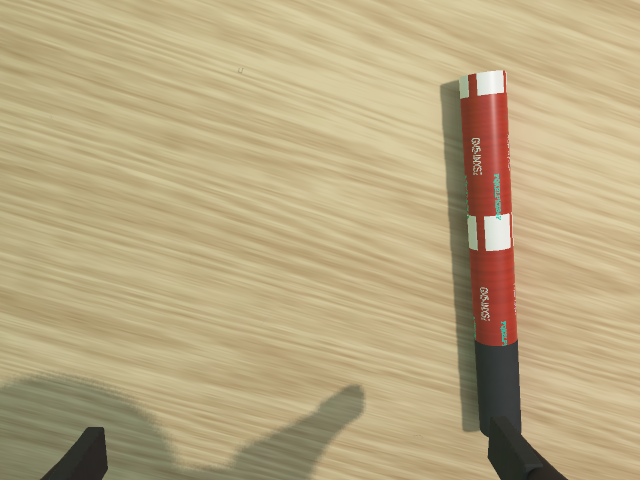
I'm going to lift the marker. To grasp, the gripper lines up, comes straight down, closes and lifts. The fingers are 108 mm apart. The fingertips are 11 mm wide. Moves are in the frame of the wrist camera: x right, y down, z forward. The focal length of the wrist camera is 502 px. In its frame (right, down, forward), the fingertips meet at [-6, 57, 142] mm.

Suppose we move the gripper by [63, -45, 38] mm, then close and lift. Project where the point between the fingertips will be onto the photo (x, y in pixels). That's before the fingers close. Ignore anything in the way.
[480, 274]

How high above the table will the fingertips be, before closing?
20 mm

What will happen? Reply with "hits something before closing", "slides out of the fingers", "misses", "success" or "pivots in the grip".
misses

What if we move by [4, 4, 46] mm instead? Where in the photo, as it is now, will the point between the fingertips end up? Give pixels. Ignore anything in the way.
[315, 403]
